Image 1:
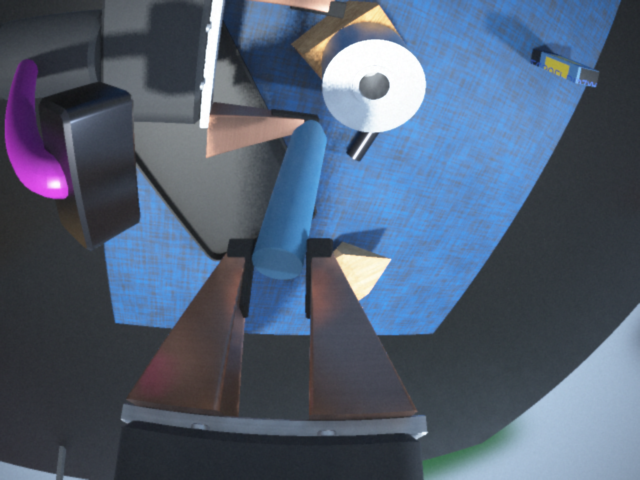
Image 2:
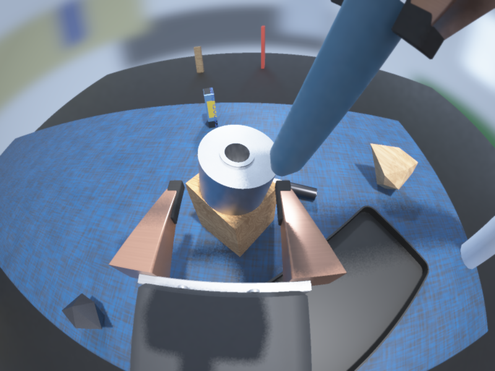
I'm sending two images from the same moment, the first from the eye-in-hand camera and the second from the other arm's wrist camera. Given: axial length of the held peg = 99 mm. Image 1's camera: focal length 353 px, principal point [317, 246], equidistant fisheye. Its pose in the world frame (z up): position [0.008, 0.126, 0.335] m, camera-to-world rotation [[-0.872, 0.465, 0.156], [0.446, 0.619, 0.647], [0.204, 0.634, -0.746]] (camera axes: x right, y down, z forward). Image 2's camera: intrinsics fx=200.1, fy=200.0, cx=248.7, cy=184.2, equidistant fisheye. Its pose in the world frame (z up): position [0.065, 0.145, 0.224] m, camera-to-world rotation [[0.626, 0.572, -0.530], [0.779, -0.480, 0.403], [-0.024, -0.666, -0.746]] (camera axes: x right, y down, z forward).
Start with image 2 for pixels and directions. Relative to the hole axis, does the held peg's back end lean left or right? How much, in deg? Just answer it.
right, 3 deg

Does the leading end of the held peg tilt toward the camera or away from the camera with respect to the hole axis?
away

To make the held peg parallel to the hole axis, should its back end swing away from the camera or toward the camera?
away

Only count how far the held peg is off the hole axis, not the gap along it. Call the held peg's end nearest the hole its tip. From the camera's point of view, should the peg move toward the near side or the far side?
Toward the far side.

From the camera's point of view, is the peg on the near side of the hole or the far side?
The near side.

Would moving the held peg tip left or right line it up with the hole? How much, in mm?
left, 30.6 mm

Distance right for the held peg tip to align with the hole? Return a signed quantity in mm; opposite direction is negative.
-30.6
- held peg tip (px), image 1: [311, 128]
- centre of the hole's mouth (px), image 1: [374, 86]
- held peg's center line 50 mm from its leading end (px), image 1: [297, 181]
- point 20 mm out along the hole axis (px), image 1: [378, 99]
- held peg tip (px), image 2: [280, 167]
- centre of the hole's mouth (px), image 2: [237, 152]
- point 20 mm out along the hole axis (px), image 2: [240, 134]
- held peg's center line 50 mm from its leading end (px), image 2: [320, 105]
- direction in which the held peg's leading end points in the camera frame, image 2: [-0.19, 0.42, 0.89]
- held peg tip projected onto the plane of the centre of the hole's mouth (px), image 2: [266, 193]
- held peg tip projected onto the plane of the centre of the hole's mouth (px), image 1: [312, 104]

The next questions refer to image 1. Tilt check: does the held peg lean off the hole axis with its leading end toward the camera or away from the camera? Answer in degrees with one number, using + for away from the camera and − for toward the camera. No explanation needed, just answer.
1

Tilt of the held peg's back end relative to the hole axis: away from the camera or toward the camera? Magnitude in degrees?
toward, 1 deg

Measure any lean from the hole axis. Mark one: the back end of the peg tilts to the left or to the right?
left

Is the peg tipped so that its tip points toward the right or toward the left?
Its tip points toward the right.

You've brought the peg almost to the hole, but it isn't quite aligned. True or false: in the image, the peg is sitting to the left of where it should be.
True

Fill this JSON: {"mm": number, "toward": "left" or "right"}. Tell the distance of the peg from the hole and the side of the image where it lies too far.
{"mm": 41.2, "toward": "left"}
